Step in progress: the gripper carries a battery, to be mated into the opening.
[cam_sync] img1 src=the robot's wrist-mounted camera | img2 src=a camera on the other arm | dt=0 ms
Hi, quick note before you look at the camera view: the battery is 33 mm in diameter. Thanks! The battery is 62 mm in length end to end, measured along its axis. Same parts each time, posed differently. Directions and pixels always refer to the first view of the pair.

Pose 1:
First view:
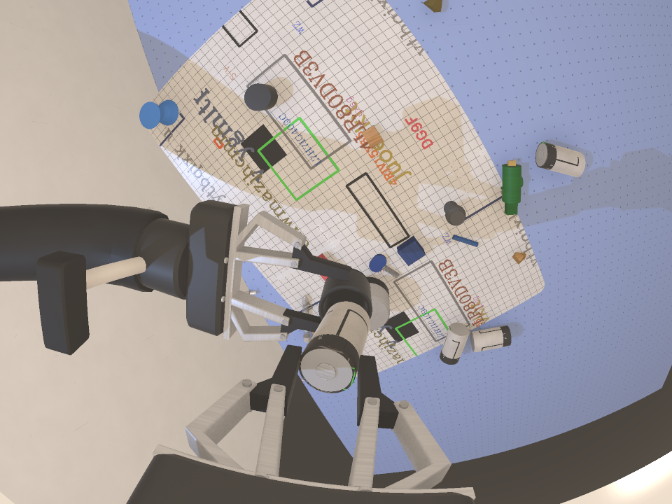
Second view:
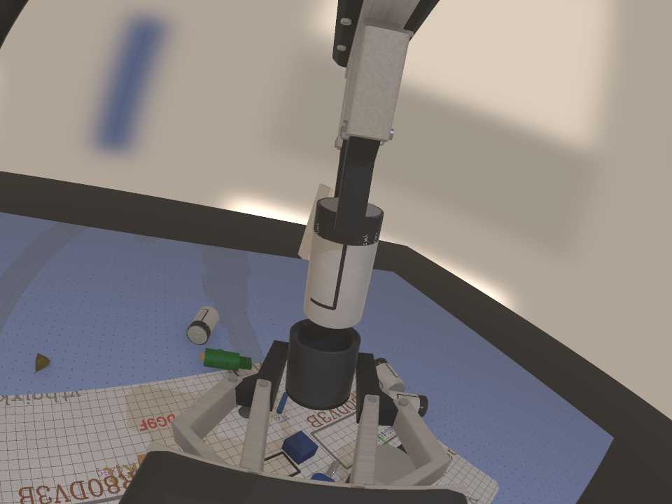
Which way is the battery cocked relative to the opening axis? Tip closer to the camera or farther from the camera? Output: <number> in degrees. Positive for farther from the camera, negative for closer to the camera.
0
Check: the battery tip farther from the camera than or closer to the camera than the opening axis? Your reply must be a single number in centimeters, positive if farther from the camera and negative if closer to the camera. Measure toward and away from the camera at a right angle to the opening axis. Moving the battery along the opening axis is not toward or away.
0.25
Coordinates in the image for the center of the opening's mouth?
(345, 310)
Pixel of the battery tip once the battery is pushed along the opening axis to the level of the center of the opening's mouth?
(348, 313)

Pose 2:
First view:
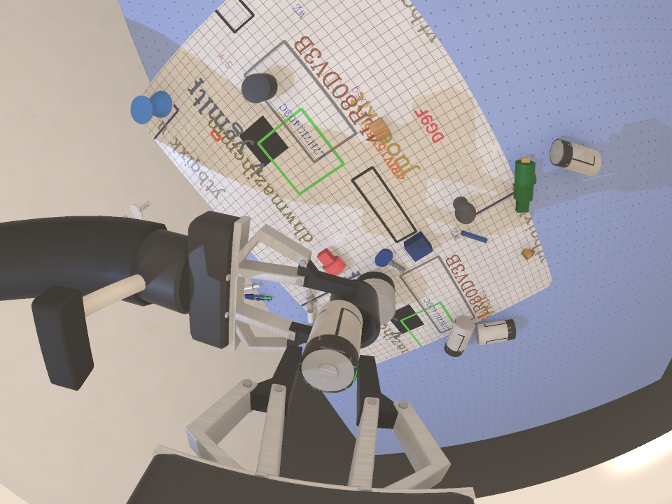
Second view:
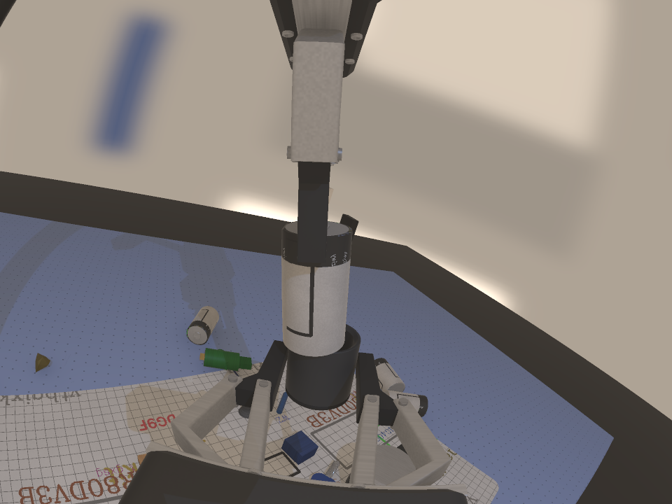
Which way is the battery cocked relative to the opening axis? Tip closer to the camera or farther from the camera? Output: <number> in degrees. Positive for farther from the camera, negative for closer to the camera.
5
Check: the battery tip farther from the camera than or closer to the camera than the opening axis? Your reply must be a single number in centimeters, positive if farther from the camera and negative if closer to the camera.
-0.75
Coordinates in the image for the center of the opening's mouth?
(352, 328)
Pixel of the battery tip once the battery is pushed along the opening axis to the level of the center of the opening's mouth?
(339, 319)
